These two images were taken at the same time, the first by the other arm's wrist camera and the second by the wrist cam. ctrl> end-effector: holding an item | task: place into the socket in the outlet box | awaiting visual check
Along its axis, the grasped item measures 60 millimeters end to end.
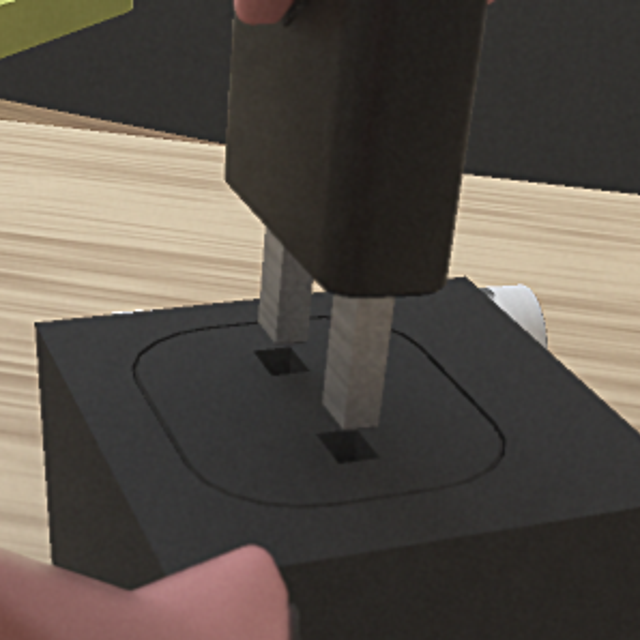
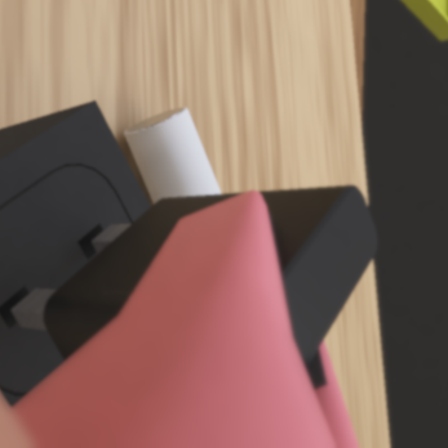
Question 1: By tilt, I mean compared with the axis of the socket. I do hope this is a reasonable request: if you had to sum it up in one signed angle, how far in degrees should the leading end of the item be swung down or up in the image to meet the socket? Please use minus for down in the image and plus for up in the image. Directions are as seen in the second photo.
-2.6°
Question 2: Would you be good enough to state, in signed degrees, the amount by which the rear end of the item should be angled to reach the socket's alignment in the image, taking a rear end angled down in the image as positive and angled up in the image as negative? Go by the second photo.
-2.6°
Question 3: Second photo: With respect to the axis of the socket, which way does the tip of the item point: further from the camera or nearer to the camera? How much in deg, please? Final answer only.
Nearer, 1.7°
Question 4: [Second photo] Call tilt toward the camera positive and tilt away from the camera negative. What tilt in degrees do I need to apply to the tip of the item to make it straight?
-1.7°
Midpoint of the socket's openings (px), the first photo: x=312, y=401
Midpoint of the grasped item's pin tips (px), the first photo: x=314, y=374
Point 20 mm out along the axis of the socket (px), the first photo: x=320, y=232
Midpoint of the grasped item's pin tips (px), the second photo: x=67, y=272
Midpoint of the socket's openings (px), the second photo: x=57, y=272
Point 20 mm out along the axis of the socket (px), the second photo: x=121, y=269
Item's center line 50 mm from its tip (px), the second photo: x=269, y=278
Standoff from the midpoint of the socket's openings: 3.3 mm
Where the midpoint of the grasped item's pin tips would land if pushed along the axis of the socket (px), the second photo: x=57, y=272
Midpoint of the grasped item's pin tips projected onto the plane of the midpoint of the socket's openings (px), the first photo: x=313, y=401
